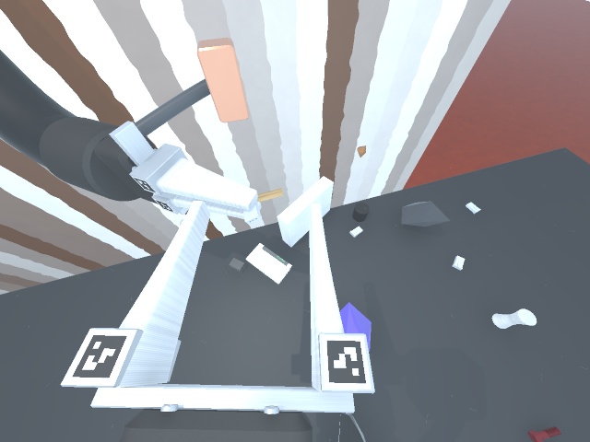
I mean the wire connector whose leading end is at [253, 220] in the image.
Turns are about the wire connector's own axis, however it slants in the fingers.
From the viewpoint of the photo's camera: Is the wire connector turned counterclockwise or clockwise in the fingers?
counterclockwise

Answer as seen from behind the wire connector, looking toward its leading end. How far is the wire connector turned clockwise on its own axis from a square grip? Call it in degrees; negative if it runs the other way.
18

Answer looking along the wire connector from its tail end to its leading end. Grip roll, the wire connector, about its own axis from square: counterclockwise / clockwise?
clockwise
